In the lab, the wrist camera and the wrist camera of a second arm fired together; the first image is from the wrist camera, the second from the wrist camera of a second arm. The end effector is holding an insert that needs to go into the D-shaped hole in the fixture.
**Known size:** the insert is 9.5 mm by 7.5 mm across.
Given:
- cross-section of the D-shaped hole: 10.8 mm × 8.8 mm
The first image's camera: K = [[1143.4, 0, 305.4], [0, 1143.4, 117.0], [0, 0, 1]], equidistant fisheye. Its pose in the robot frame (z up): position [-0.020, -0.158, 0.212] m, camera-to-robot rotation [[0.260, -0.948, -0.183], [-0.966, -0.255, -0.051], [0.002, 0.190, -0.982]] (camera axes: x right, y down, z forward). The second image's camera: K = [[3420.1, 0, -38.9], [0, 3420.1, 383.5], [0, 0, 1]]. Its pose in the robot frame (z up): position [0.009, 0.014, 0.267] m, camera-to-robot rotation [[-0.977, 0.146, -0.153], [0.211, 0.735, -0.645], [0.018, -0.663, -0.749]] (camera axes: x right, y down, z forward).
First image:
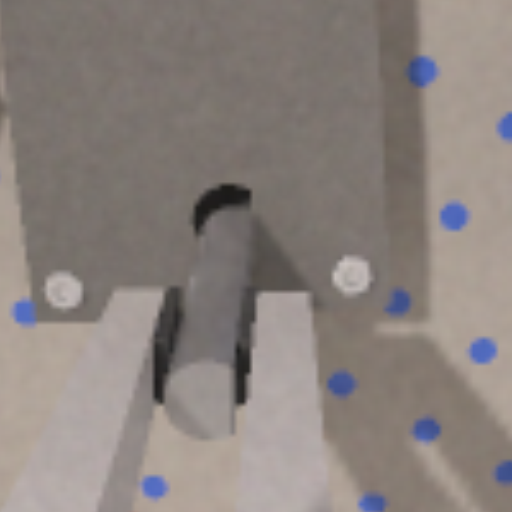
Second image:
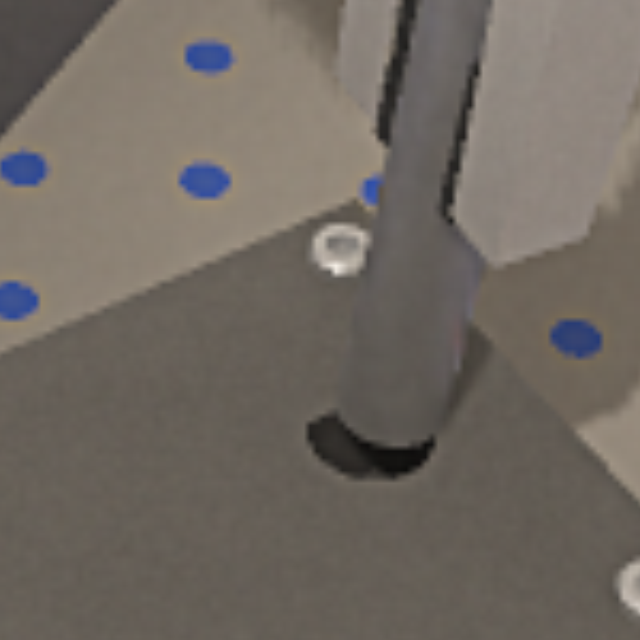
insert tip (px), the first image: [234, 237]
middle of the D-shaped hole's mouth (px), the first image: [229, 220]
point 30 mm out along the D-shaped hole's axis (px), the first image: [214, 289]
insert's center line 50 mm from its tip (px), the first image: [207, 401]
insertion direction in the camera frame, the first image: [0.00, -0.19, 0.98]
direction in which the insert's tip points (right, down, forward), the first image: [0.00, -0.24, 0.97]
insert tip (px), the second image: [390, 404]
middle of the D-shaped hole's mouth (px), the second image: [370, 431]
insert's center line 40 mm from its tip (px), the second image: [474, 42]
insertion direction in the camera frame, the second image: [-0.02, 0.66, 0.75]
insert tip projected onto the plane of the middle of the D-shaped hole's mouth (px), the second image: [388, 416]
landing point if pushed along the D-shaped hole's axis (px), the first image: [234, 234]

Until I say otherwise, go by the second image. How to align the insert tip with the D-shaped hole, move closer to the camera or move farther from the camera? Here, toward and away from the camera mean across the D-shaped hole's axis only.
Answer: closer

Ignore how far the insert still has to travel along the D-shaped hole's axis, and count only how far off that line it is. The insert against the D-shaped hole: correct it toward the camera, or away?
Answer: toward the camera

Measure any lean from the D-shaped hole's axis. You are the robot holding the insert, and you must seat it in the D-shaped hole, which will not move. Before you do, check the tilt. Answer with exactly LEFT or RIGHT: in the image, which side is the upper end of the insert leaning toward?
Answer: RIGHT

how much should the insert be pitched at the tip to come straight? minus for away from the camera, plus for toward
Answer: -2.1°

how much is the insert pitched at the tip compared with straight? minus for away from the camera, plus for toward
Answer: +2.1°
